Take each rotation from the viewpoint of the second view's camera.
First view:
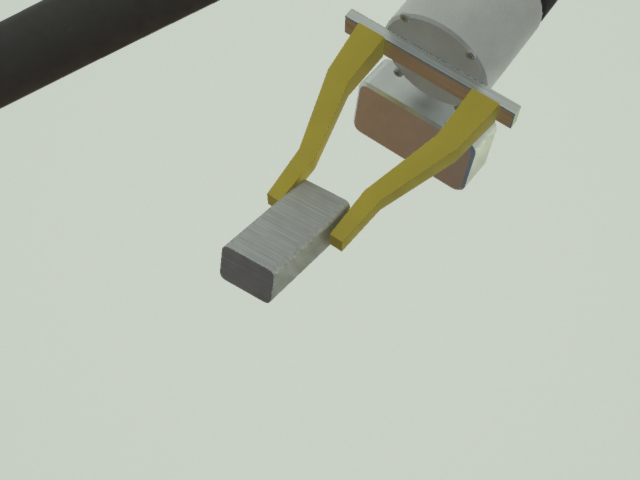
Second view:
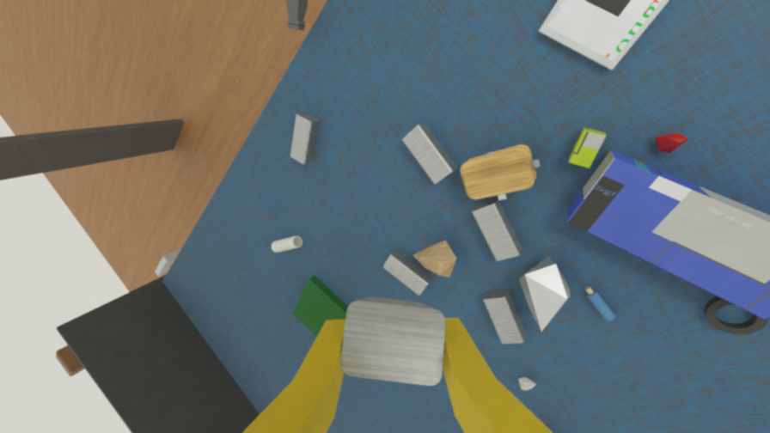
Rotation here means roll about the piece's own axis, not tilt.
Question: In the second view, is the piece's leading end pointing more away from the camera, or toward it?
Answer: Away
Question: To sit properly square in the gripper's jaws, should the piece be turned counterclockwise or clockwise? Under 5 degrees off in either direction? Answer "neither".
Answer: Counterclockwise
